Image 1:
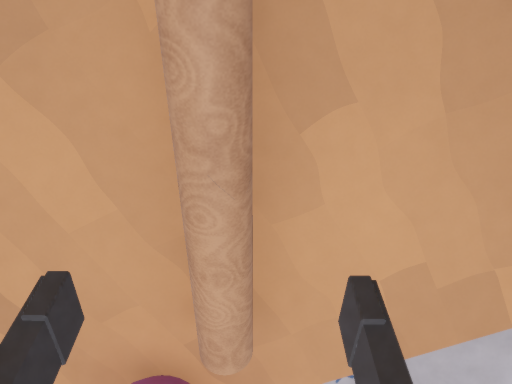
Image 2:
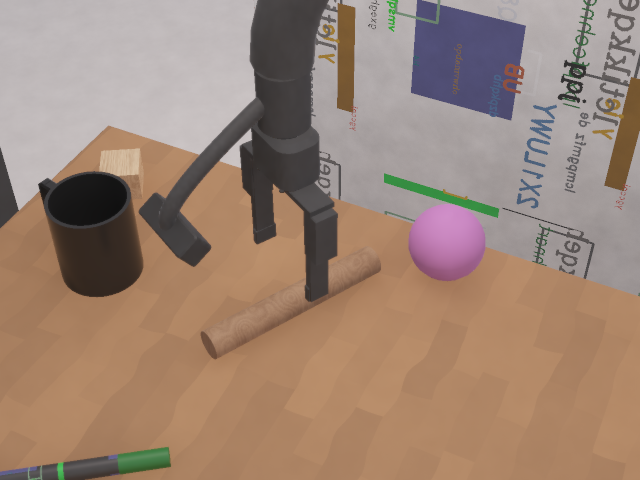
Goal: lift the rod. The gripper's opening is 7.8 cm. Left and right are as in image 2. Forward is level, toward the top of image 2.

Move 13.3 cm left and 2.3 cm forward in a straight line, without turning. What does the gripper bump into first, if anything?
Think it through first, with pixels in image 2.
Path of the gripper's tip: (290, 266) to (143, 248)
Height above the table: 5.8 cm to 5.8 cm
After 11.1 cm, a finger hits the mug at (129, 199).
Answer: The mug
